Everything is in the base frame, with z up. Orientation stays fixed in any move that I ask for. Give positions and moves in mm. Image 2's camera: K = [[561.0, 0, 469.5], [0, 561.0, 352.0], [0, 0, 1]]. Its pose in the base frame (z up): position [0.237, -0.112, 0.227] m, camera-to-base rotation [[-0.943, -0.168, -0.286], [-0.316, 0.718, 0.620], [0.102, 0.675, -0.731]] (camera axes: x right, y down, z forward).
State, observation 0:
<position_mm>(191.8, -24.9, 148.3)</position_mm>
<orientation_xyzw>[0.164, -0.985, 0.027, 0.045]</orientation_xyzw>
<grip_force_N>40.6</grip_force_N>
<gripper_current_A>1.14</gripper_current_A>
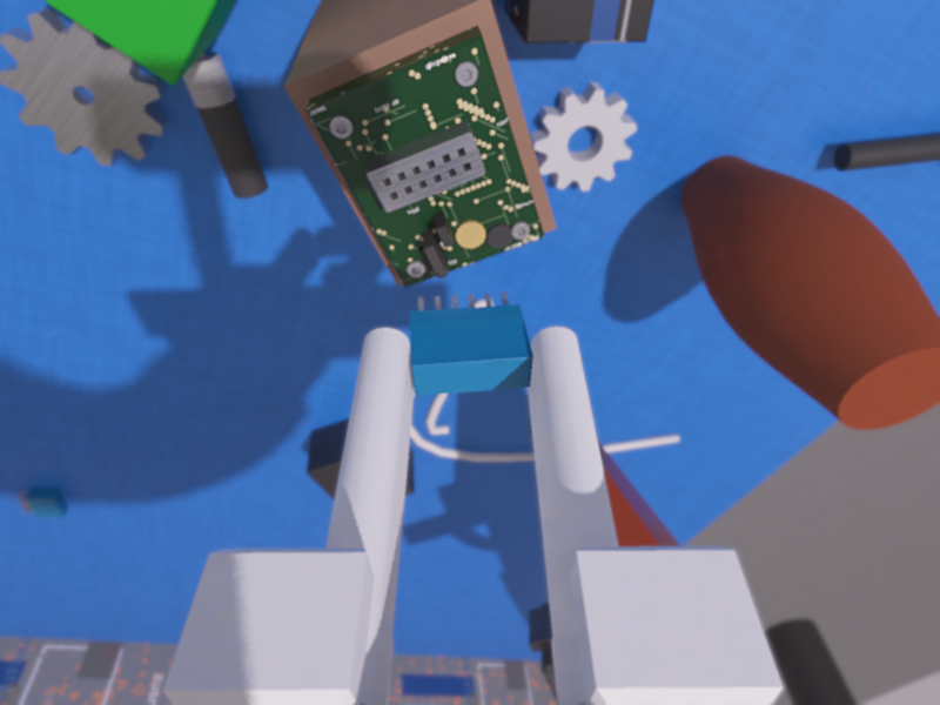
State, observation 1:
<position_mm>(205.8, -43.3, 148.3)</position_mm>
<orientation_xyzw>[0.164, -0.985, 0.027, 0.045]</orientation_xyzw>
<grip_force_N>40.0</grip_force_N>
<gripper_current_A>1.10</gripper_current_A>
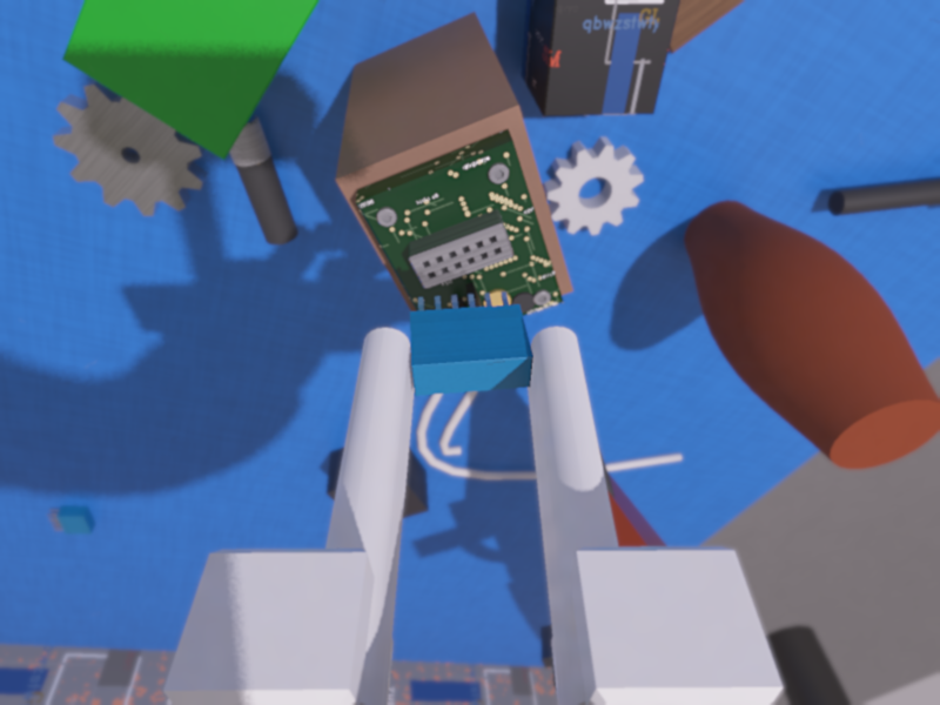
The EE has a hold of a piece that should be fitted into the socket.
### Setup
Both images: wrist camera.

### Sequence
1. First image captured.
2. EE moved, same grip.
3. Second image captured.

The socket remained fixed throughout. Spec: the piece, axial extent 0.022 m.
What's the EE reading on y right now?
-43.3 mm
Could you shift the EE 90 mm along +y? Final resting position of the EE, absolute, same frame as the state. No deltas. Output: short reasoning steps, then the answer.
Now at (205.8, -43.3, 148.3)
Move by (0.0, 90.0, 0.0)
x: 205.8 + 0.0 = 205.8
y: -43.3 + 90.0 = 46.7
z: 148.3 + 0.0 = 148.3
Final answer: (205.8, 46.7, 148.3)
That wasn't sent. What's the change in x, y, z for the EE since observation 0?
(14.0, -18.4, 0.0)
